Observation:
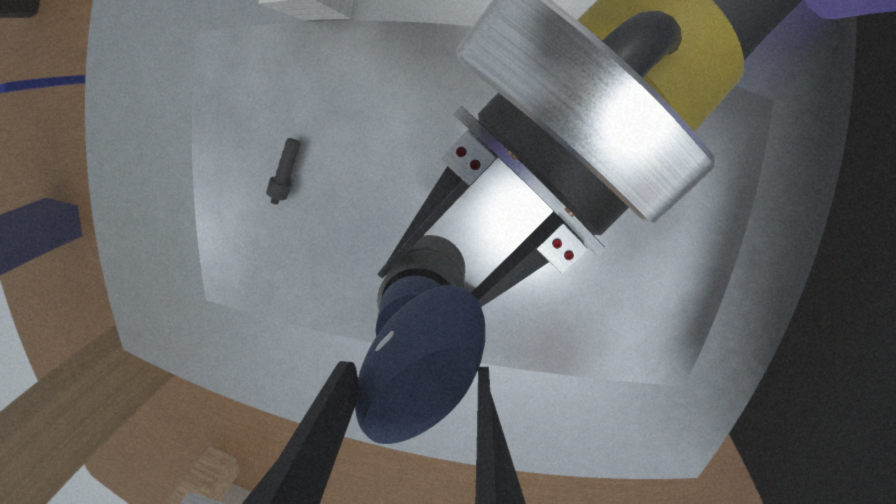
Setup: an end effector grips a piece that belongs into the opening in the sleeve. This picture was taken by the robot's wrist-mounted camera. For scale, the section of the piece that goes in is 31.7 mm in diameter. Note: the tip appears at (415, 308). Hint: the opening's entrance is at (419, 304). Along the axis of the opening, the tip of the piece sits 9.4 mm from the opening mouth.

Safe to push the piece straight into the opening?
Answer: No. Swing the piece's back end 8° left and 5° away from the camera, pivoting on its tip. Shift the piece 2.2 mm away from the camera. Then guide it straight in.
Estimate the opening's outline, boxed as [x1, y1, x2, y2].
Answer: [381, 268, 457, 337]
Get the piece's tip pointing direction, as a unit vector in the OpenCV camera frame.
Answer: [-0.08, -0.24, 0.97]
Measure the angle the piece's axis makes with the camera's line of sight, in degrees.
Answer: 23°
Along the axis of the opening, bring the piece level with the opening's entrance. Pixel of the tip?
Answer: (418, 299)
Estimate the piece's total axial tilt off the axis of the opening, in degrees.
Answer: 9°
